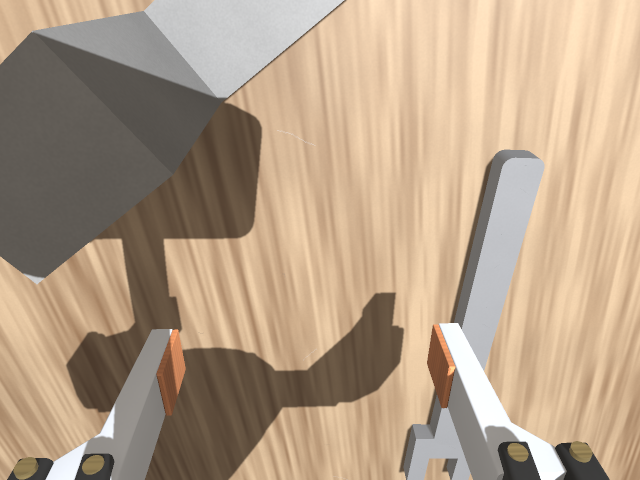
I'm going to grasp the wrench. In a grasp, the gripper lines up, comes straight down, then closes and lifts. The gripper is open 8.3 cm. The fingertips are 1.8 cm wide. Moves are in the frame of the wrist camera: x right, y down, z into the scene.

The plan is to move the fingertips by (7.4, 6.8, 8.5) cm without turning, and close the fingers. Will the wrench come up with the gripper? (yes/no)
yes

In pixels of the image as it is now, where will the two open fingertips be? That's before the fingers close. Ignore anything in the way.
(374, 441) and (532, 436)

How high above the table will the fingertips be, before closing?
0.6 cm
